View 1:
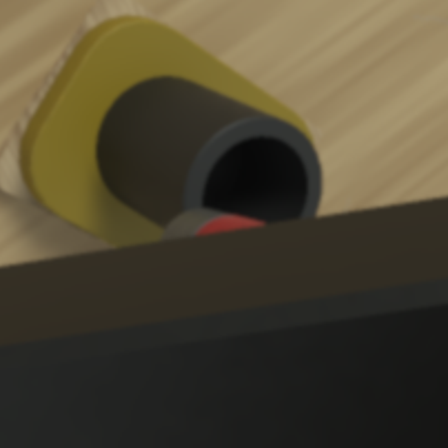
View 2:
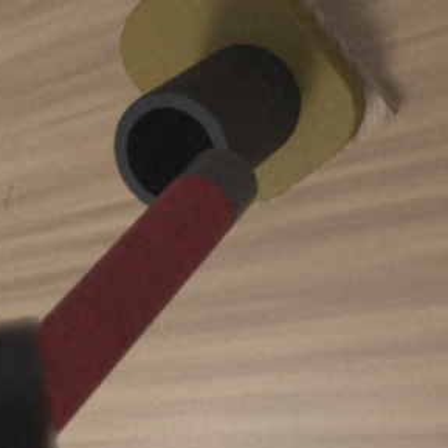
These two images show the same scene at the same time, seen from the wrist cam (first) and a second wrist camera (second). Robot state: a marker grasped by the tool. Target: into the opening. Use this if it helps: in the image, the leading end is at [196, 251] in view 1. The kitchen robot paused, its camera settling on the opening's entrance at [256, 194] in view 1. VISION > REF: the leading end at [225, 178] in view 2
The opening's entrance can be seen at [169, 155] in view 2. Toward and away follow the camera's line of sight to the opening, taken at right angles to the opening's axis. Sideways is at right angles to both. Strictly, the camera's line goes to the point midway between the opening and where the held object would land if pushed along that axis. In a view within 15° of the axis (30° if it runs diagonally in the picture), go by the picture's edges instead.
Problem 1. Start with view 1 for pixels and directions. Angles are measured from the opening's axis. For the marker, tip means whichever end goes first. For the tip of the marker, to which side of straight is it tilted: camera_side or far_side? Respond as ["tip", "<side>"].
["tip", "far_side"]
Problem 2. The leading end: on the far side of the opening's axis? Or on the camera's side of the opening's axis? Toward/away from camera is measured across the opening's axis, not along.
camera's side
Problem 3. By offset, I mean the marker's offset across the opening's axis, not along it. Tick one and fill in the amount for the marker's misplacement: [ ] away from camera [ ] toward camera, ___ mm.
Toward camera, 10.9 mm
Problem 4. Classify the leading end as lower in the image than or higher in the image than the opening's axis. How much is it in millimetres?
lower, 13.1 mm
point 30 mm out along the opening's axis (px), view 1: [351, 243]
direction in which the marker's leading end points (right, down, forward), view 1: [-0.59, -0.13, 0.80]
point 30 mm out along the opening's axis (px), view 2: [96, 208]
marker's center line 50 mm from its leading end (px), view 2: [91, 328]
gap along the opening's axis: 10.2 mm
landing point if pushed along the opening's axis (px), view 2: [247, 160]
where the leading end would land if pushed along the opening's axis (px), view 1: [168, 233]
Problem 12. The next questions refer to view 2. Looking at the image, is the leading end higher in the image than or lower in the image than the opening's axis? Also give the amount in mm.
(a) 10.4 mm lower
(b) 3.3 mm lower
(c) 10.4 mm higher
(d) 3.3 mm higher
a
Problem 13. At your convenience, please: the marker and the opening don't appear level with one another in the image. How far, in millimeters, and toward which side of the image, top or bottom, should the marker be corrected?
Toward the top, 10.4 mm
